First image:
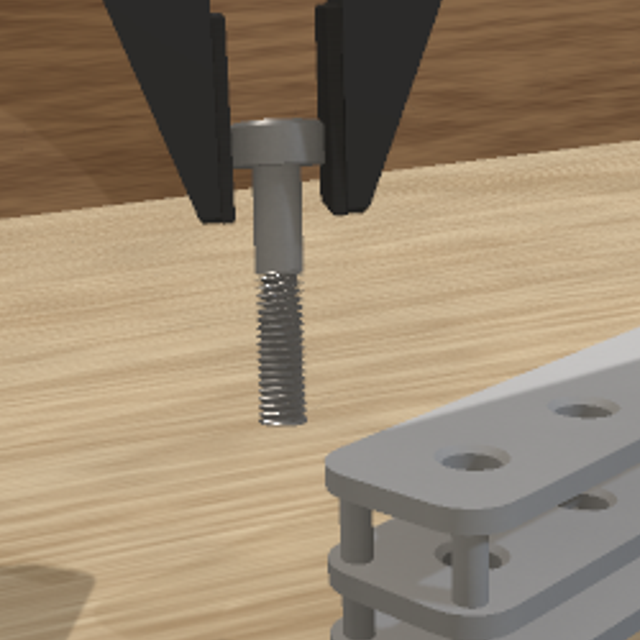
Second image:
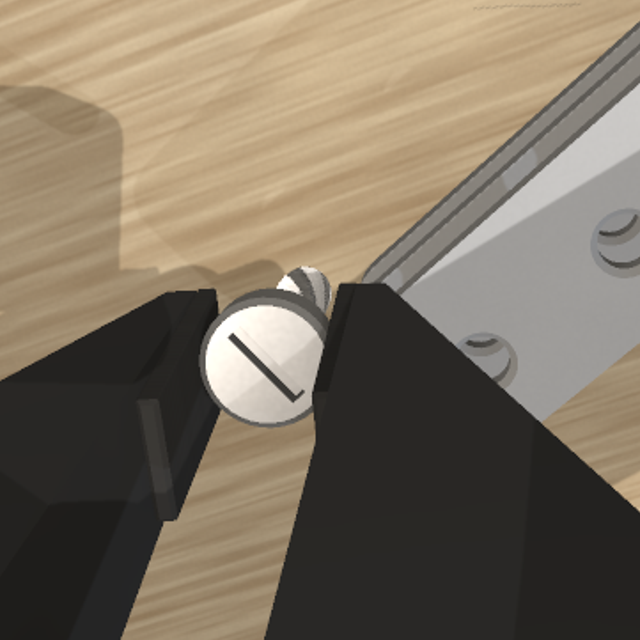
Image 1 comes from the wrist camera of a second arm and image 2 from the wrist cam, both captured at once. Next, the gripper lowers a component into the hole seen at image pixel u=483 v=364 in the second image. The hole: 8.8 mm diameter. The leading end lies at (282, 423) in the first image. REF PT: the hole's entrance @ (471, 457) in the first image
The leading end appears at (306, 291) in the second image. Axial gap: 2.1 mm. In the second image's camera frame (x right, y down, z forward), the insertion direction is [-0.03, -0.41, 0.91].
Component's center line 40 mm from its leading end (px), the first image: (276, 175)
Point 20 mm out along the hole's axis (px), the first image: (471, 328)
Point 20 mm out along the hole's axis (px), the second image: (486, 421)
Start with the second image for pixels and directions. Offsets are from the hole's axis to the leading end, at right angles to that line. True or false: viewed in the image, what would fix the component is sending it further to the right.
True
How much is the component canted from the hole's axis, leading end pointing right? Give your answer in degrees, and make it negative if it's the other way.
0
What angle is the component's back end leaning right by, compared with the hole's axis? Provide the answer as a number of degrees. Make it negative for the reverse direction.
0
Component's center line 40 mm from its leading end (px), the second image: (275, 348)
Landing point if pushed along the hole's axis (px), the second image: (307, 286)
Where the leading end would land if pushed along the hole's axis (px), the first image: (283, 434)
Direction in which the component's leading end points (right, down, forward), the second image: [-0.05, -0.23, 0.97]
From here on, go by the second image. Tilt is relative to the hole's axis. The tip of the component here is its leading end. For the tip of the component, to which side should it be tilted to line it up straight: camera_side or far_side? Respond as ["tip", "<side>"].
["tip", "camera_side"]
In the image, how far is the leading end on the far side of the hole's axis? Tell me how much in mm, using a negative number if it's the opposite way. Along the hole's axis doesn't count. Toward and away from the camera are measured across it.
-10.0
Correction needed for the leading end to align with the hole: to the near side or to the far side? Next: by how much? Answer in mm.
Far side, 10.0 mm
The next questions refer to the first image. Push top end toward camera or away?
toward
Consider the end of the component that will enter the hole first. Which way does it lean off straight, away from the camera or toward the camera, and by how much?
Toward the camera, 11°
